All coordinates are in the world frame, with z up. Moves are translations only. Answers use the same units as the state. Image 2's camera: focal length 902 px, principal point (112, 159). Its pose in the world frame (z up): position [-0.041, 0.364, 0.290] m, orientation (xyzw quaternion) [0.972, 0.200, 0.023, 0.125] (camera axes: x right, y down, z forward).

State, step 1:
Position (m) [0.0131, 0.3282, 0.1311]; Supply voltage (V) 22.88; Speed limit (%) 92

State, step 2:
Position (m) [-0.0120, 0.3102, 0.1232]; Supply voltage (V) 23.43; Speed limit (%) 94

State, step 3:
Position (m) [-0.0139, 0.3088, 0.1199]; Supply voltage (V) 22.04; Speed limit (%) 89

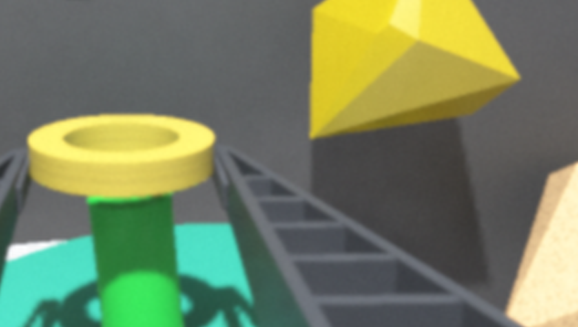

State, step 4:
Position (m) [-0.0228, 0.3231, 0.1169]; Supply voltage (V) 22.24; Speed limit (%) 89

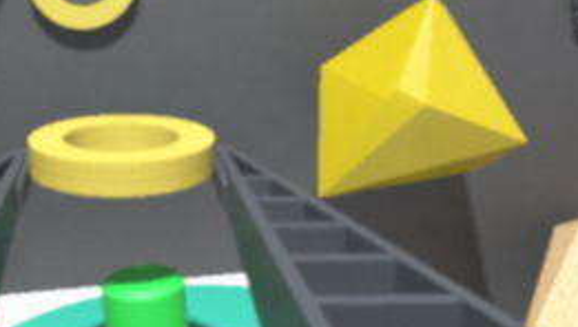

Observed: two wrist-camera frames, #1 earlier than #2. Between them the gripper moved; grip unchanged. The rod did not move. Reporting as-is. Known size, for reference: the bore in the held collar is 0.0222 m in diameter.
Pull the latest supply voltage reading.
22.24 V
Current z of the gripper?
0.1169 m
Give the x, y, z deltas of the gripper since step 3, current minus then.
[-0.0089, 0.0143, -0.0030]
